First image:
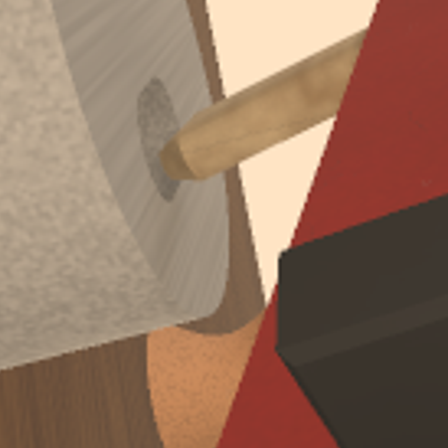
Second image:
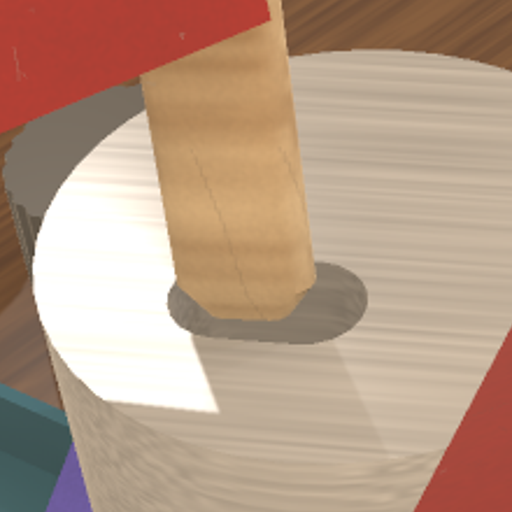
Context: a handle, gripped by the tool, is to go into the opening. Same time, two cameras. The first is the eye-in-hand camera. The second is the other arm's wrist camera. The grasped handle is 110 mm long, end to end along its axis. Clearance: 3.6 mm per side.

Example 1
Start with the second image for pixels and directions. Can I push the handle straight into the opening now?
No. Tilt the handle's back end 13° nearer to the camera, pivoting on its leading end. Turn it 3° anticlockwise, as seen from its back end. Then guide it straight in.
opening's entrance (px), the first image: (162, 137)
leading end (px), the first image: (173, 159)
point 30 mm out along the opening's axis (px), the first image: (389, 75)
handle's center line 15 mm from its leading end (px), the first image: (276, 107)
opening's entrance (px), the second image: (267, 299)
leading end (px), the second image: (250, 310)
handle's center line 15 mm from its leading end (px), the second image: (232, 190)
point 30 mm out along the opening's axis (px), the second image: (235, 80)
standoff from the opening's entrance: 1 mm
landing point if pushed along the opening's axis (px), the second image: (251, 315)
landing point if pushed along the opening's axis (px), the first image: (167, 160)
